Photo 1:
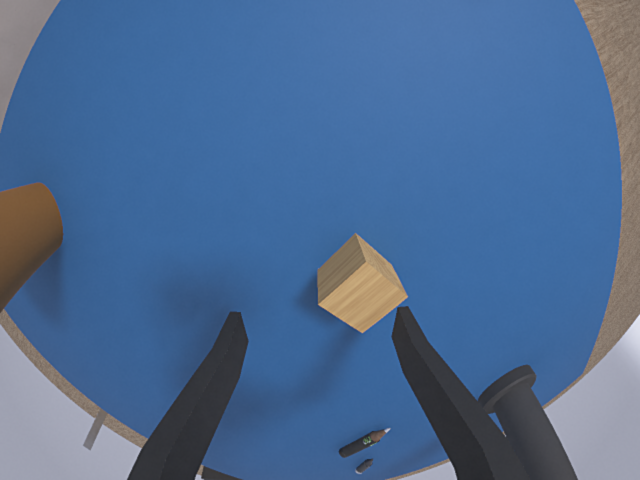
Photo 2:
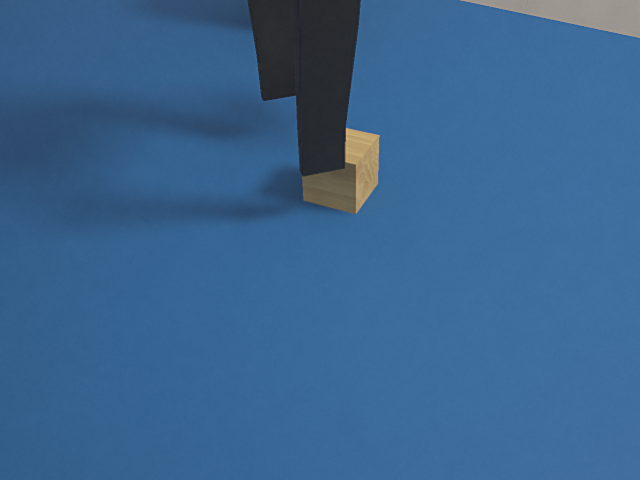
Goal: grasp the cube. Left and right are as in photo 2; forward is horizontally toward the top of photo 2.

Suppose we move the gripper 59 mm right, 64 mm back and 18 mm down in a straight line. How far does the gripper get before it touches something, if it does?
About 47 mm
